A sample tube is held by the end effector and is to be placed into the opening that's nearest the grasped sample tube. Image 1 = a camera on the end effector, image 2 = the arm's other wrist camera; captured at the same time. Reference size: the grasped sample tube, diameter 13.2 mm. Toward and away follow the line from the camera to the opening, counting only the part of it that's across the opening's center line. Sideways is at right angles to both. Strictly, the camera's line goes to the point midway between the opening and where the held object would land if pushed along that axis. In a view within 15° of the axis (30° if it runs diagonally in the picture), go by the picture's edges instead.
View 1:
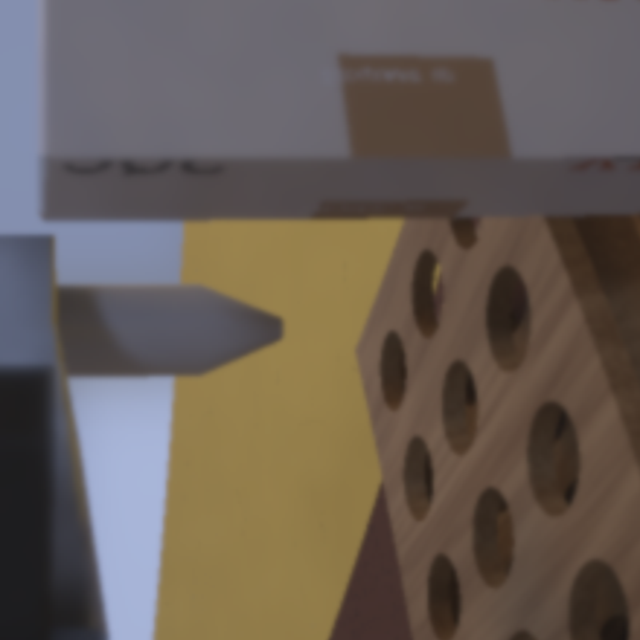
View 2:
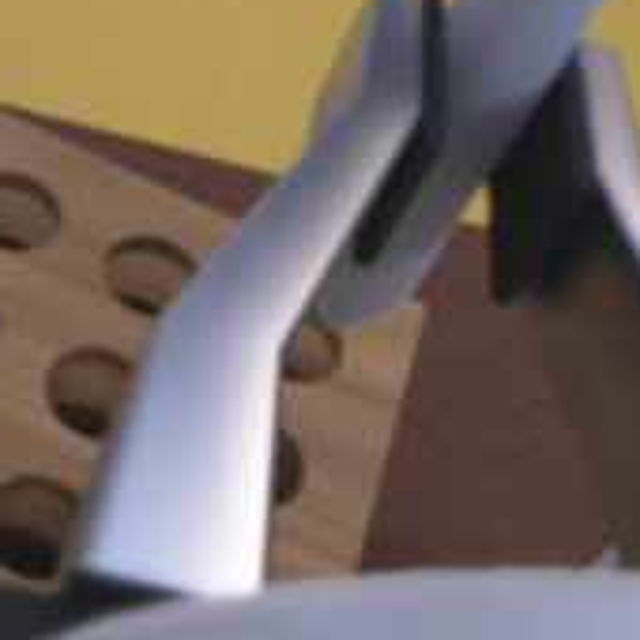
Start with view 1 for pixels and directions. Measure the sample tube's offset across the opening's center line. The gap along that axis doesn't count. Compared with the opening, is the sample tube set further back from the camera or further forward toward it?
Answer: Further back
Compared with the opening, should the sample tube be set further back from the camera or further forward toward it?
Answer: Further forward
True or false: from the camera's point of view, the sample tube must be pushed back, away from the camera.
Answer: False
